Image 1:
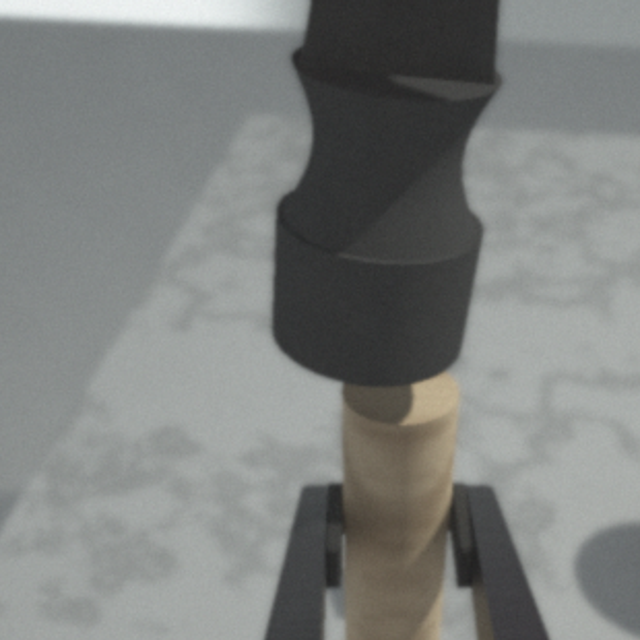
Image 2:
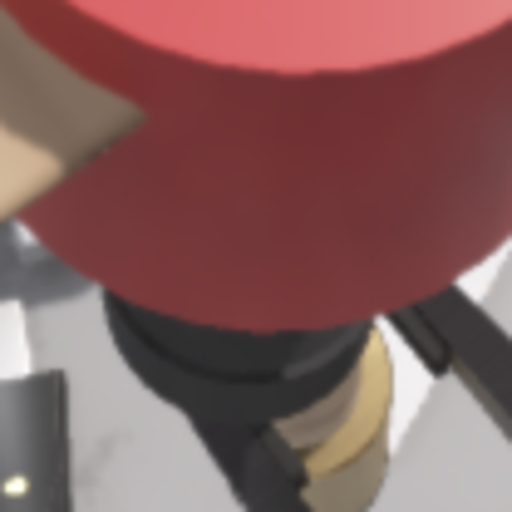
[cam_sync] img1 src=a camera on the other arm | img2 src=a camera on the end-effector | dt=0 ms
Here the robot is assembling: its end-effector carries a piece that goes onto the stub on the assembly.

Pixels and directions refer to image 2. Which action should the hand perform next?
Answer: Swing the piece's tail end 4 deg left and 3 deg down in the image, pivoting on its leading end. Move the piece 2.9 mm right and 3.0 mm up in the image. Then guide it straight on.
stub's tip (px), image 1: [400, 390]
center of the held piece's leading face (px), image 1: [366, 335]
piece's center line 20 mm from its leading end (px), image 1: [386, 163]
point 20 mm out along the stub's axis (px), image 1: [405, 234]
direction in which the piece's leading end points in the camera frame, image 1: [-0.09, 0.77, 0.63]
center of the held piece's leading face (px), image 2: [240, 286]
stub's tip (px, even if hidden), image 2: [277, 269]
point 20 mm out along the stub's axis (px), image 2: [269, 212]
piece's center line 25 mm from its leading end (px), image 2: [249, 190]
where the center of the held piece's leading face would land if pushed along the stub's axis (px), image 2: [244, 305]
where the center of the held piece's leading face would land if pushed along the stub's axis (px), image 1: [366, 393]
